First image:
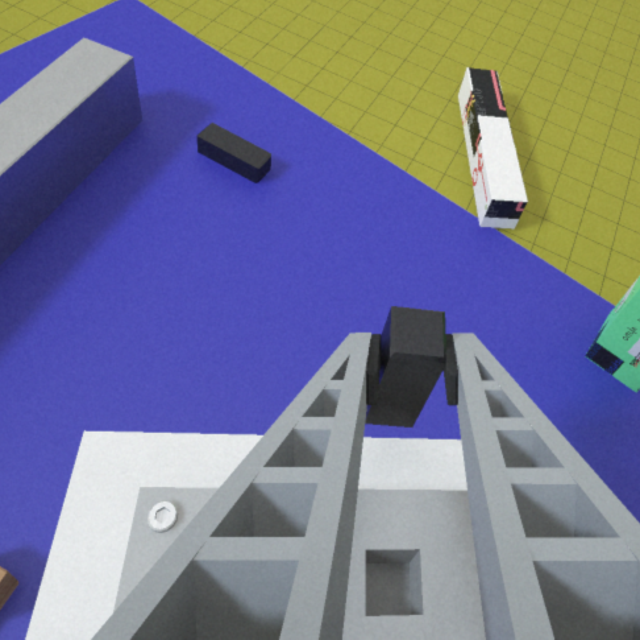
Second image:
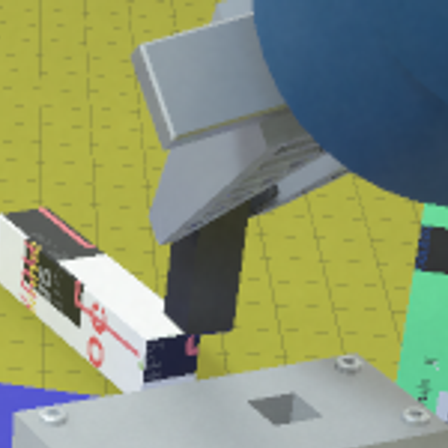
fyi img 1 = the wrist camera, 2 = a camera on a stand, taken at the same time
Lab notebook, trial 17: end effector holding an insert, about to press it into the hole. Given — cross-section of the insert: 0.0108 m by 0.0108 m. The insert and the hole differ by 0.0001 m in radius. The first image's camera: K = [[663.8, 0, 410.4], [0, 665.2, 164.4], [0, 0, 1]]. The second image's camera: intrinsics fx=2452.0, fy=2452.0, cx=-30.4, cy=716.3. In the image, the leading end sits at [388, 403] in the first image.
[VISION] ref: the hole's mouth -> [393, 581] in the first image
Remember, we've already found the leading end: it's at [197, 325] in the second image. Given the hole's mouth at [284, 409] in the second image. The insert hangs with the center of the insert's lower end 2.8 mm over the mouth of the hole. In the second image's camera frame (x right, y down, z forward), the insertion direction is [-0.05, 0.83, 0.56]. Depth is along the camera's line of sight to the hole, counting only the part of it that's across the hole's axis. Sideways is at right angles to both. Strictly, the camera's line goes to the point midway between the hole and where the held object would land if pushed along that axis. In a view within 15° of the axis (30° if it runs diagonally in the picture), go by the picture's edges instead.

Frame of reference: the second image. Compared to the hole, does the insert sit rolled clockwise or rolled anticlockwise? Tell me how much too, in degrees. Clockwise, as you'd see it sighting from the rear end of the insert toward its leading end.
3° clockwise
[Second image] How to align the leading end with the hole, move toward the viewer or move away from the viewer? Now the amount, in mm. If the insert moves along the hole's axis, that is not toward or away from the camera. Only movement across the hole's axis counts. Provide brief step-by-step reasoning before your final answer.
The second image: leading end at [197, 325], hole at [284, 409]
The first image: leading end at [388, 403], hole at [393, 581]
Let g be the gap along the axis, d the offset away from the second image's camera, and s the offset to the right in the second image
s ≈ -19.1 mm
In the second image it looks 14.8 mm out along the axis: 0.9 g + 0.44 d + 0.01 s = 14.8
In the first image it looks 24.0 mm out along the axis: 0.25 g + 0.95 d + 0.18 s = 24.0
Solving: g = 2.9 mm, d = 28.1 mm
Answer: 28.1 mm toward
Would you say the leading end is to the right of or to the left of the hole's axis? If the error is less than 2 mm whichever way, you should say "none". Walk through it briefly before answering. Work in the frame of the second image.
Leading end at [197, 325], hole at [284, 409]
Gap along the axis ≈ 2.8 mm
Pushed straight in, it lands at [196, 337]
Its miss has a component of 96.2 px to the left
Scale that way ≈ 5.03 px/mm
Offset = 96.2 / 5.03 = 19.1 mm
Answer: Left
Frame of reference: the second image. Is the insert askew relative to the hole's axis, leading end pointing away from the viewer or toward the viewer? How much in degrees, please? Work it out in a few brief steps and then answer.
If it were straight, the insert would be seen about 65° from end-on
It's seen about 65° from end-on
Its rear end leans 65 - 65 = 0°
Answer: 0°
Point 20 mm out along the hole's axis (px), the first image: [413, 556]
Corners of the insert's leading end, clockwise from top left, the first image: [369, 381], [408, 385], [408, 425], [367, 422]
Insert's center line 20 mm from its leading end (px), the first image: [405, 363]
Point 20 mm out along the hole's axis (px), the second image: [297, 314]
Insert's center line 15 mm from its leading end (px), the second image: [206, 256]
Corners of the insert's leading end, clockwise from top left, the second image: [167, 318], [207, 313], [228, 332], [187, 337]
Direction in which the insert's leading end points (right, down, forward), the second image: [-0.06, 0.83, 0.56]
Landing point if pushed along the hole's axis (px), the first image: [386, 408]
